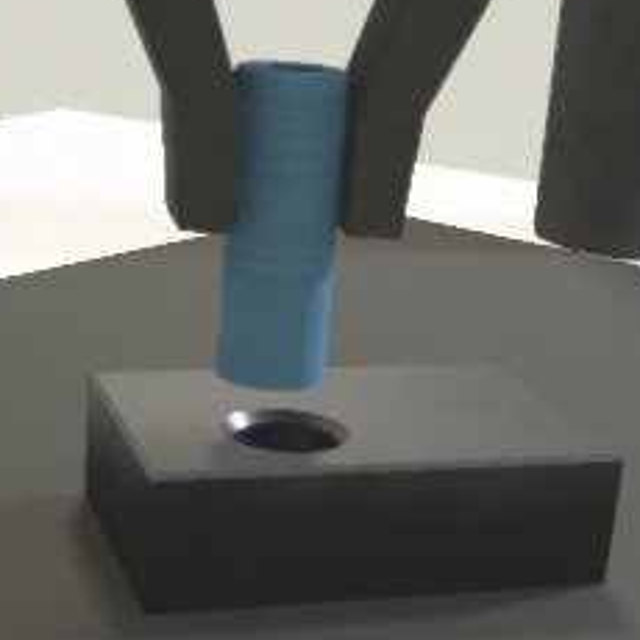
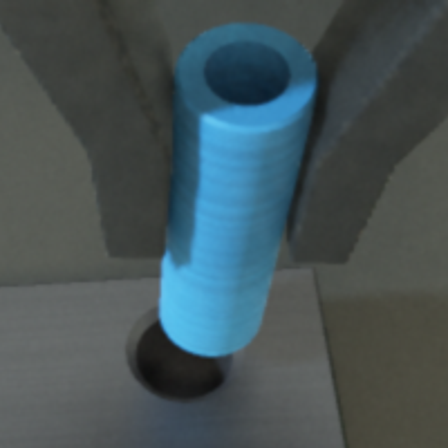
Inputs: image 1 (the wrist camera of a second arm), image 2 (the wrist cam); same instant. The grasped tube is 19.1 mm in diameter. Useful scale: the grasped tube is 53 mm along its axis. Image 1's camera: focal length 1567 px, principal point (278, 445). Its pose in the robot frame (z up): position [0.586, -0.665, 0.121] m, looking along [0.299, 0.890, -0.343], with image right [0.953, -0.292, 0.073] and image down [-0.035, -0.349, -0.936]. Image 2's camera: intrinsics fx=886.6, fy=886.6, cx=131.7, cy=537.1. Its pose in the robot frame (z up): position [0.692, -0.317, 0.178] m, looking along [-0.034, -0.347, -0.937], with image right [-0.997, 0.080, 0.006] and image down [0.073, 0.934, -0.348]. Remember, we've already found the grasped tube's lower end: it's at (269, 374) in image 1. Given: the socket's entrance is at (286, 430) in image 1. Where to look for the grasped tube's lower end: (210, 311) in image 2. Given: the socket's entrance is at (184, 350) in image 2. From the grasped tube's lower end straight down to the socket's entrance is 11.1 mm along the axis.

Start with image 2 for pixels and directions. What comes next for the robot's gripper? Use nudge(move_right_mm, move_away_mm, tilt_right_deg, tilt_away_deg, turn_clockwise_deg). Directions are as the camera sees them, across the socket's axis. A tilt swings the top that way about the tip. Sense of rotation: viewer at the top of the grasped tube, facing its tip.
nudge(-4.0, -2.0, 0, 0, 0)
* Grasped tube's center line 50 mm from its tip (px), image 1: (290, 87)
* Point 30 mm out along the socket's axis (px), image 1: (299, 268)
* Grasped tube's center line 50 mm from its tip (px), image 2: (244, 93)
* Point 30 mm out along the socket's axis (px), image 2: (196, 252)
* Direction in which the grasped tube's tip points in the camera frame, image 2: [-0.01, 0.35, 0.94]
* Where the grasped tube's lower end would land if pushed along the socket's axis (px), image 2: (205, 344)
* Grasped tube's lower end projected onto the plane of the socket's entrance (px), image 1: (265, 433)
